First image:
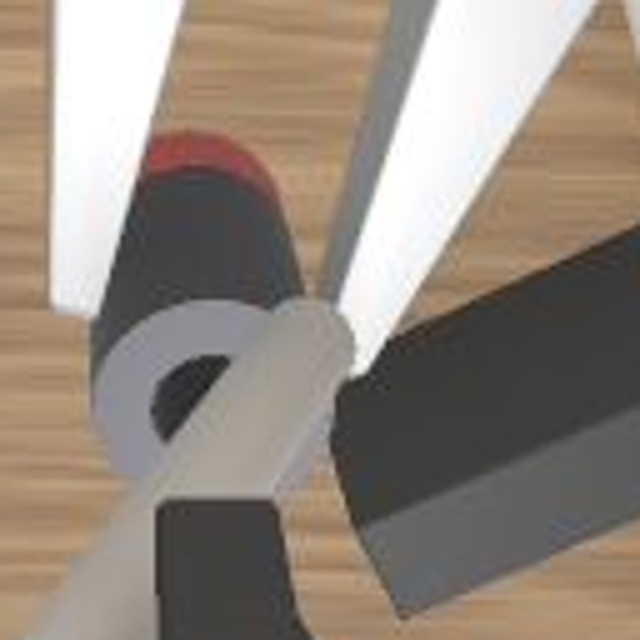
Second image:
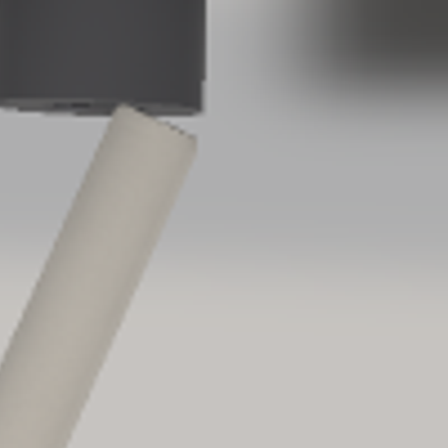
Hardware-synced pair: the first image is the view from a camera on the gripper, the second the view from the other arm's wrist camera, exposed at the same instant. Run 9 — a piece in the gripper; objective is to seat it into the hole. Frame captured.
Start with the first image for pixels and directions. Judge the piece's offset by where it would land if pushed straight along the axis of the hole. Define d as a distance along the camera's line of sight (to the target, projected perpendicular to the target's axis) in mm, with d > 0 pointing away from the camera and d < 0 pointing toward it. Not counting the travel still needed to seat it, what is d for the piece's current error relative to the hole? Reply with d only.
-6

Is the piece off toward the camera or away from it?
toward

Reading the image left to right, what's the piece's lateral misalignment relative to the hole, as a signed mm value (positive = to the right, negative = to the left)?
+10 mm

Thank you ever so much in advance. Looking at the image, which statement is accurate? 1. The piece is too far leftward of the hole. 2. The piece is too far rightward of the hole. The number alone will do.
2

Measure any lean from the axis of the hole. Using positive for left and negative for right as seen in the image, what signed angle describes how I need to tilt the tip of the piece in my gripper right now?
22.5°
